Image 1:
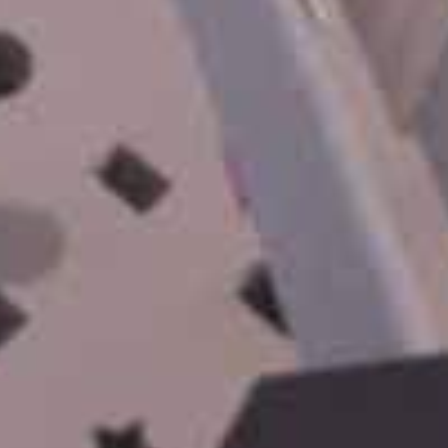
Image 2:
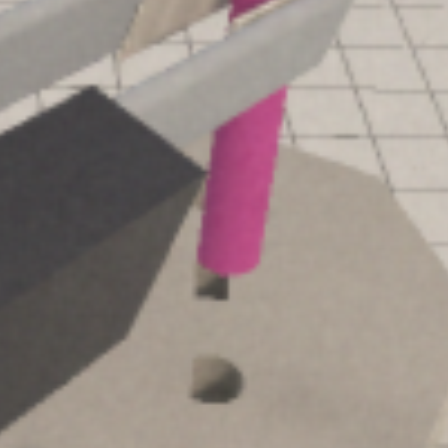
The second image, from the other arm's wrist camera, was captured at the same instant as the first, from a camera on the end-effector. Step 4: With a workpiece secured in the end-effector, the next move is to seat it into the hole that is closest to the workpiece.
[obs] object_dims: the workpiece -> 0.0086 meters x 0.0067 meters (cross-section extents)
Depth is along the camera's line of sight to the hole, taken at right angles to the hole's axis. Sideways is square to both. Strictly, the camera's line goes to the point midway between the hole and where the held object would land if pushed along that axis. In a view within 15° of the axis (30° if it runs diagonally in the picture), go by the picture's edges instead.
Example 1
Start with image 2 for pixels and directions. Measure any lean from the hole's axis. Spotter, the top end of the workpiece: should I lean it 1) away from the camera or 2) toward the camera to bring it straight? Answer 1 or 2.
2
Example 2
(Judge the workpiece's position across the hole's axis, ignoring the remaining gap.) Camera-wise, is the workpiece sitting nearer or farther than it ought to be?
farther
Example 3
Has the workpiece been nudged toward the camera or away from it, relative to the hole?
Away from it
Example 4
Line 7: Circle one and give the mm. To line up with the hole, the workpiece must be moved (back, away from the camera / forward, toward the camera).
Forward, toward the camera, 5.6 mm
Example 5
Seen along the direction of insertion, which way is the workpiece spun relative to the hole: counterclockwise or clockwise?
It's spun clockwise.
